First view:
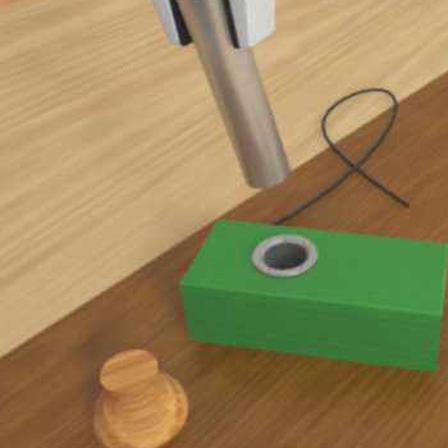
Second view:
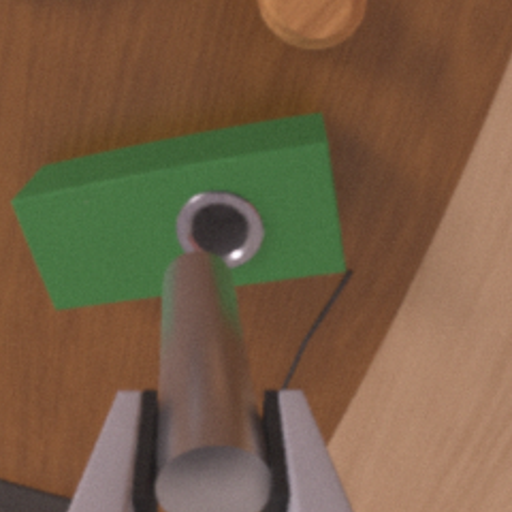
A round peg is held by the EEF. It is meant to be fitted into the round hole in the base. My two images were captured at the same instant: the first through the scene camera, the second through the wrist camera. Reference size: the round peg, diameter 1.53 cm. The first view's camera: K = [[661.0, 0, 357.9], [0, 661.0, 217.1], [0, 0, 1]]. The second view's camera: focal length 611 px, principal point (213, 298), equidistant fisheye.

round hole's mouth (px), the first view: (284, 253)
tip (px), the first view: (267, 174)
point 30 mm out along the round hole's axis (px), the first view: (279, 185)
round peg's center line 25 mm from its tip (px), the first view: (244, 108)
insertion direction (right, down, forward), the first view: [0.00, 0.82, 0.58]
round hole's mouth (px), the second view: (219, 232)
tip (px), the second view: (198, 283)
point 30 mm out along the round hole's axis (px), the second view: (207, 291)
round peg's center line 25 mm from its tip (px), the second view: (202, 341)
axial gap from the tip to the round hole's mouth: 39 mm
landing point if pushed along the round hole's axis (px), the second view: (216, 205)
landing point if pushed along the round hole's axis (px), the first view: (276, 267)
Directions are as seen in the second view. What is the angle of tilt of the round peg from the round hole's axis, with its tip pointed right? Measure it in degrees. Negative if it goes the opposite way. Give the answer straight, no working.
-7
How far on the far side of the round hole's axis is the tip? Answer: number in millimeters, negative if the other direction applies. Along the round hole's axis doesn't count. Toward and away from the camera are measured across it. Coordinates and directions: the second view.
-8
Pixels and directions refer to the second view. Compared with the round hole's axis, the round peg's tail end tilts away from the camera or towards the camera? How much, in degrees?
9° towards
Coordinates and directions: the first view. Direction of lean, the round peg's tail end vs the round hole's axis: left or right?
left
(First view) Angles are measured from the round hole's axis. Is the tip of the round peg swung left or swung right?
It's swung right.
